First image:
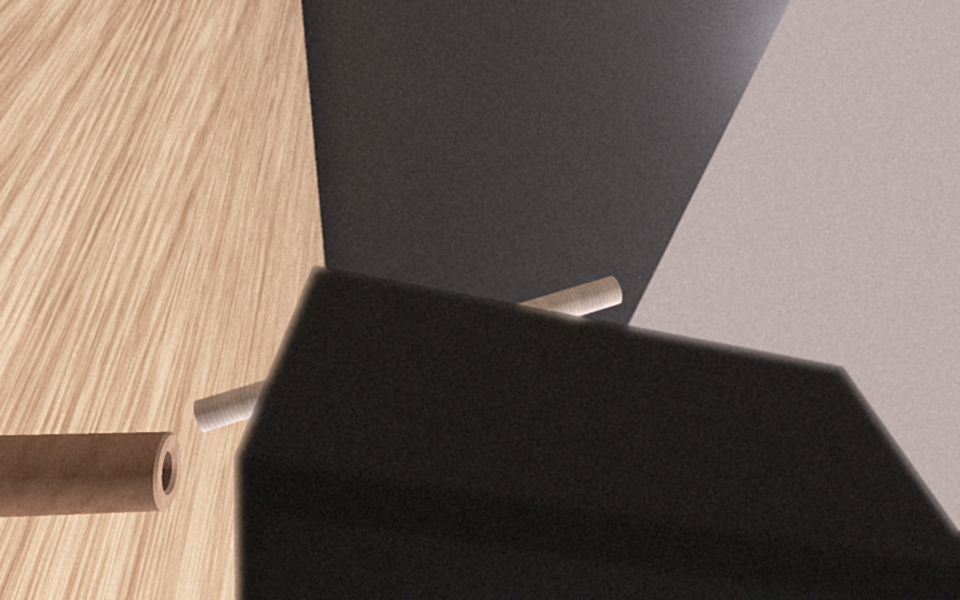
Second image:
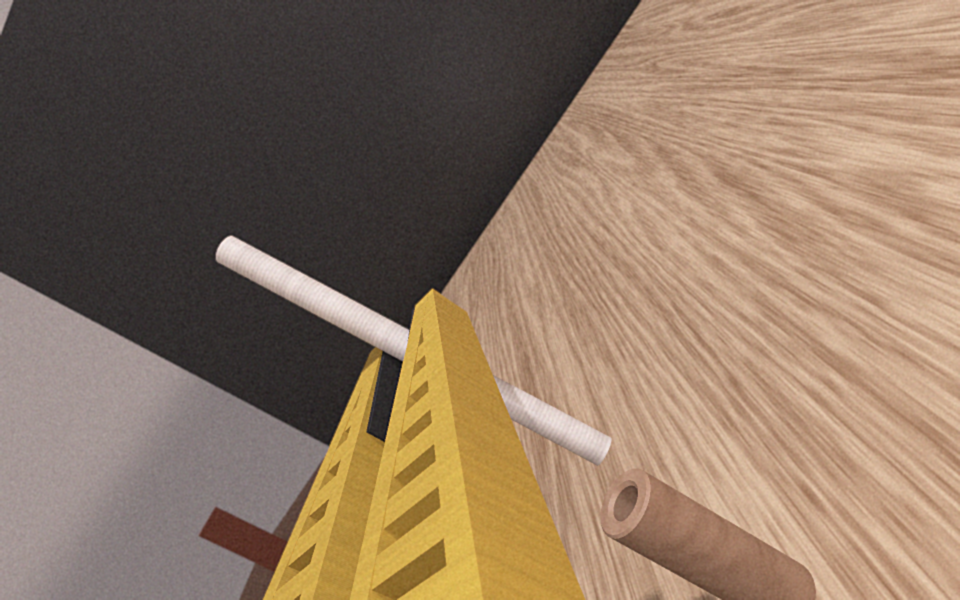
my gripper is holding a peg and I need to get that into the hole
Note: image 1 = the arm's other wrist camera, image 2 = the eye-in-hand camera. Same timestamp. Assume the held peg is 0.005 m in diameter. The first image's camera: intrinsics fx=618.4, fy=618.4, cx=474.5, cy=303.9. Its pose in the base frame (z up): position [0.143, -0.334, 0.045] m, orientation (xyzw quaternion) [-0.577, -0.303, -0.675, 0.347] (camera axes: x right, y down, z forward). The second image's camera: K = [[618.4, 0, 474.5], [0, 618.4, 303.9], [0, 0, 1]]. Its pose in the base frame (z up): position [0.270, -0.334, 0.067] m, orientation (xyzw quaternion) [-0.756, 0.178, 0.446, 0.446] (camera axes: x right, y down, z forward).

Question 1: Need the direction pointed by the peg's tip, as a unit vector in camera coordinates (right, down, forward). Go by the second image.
[0.88, 0.46, -0.08]
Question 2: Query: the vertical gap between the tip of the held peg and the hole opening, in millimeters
2.0
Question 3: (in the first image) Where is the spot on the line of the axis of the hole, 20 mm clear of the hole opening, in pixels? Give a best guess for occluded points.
x=315, y=466
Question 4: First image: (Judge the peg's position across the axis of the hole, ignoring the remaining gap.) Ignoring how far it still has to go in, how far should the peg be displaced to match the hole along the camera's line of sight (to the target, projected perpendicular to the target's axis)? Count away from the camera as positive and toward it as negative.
-5.6 mm
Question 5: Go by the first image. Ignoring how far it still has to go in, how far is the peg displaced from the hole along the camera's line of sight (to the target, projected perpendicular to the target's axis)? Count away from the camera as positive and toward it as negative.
+5.6 mm
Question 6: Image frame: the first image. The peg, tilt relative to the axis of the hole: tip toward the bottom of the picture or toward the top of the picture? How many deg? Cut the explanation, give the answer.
17 deg down
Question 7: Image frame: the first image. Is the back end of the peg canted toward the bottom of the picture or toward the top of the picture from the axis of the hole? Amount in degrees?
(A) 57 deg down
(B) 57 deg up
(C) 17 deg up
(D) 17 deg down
C
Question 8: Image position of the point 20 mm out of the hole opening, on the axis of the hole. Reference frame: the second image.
x=510, y=437
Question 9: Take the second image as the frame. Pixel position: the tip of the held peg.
x=603, y=451
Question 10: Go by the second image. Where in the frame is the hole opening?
x=622, y=501
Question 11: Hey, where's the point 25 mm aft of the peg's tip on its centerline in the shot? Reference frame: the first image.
x=358, y=367
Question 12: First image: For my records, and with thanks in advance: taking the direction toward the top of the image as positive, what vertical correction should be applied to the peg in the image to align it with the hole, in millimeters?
-7.8 mm
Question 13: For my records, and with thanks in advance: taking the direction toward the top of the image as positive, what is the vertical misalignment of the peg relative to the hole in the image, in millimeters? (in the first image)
+7.8 mm
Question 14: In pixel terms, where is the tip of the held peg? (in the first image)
x=199, y=416
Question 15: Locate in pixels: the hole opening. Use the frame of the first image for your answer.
x=169, y=470
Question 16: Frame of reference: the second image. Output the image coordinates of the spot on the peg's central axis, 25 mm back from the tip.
x=465, y=377
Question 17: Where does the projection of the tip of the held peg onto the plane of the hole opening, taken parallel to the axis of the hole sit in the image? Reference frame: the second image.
x=613, y=457
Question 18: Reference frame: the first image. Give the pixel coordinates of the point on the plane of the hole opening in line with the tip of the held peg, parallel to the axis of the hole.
x=185, y=416
